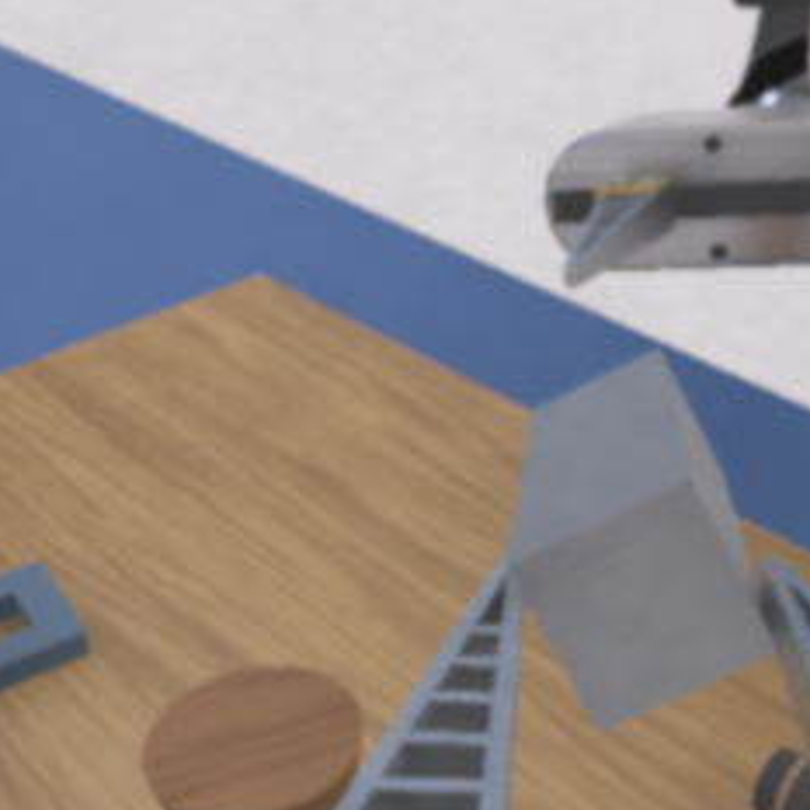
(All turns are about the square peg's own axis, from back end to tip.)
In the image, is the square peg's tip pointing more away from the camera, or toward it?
Away

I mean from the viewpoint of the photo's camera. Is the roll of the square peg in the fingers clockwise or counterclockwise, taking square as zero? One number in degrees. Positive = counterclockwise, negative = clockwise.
28

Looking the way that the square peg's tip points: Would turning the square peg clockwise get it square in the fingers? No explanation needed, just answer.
Yes
